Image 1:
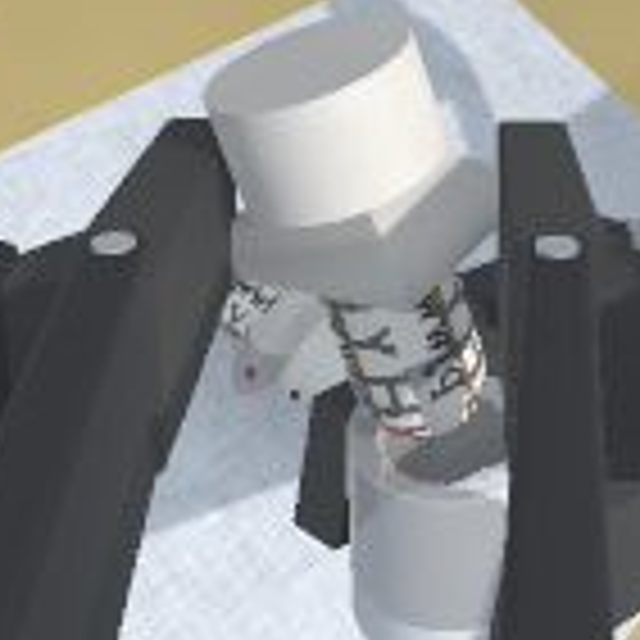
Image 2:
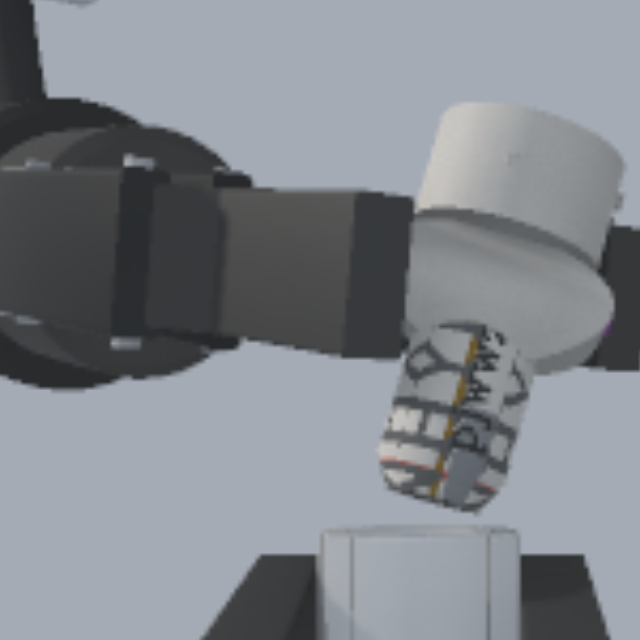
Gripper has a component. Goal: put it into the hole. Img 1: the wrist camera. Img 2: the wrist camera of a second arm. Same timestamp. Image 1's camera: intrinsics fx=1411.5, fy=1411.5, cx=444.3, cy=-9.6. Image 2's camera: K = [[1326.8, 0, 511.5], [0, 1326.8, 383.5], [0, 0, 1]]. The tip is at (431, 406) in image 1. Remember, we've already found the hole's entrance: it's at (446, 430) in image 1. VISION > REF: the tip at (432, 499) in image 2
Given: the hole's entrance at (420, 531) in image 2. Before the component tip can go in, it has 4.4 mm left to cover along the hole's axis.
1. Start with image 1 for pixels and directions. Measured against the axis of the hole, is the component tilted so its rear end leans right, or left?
left

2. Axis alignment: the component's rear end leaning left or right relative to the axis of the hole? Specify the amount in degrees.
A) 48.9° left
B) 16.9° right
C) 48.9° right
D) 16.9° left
D

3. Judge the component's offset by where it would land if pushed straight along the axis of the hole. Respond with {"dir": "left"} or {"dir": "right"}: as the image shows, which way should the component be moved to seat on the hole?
{"dir": "right"}

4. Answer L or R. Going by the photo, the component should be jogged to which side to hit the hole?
R

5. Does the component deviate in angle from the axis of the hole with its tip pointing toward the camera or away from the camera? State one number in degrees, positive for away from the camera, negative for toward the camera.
-3.7

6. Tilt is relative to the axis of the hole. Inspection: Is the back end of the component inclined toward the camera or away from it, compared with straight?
The back end is inclined 3.7° away from the camera.
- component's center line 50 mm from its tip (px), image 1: (321, 100)
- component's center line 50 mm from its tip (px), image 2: (522, 181)
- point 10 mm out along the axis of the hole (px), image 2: (420, 461)
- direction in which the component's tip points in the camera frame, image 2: [-0.26, 0.95, -0.18]
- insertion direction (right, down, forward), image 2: [0.00, 1.00, -0.04]
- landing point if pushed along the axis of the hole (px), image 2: (431, 530)
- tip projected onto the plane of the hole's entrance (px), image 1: (431, 431)

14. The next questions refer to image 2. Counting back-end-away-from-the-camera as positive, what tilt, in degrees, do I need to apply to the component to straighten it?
-7.1 degrees

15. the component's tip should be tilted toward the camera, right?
no

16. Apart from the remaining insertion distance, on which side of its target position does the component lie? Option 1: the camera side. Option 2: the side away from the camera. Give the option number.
2

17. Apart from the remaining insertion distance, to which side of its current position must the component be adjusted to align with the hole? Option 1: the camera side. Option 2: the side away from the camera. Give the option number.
1
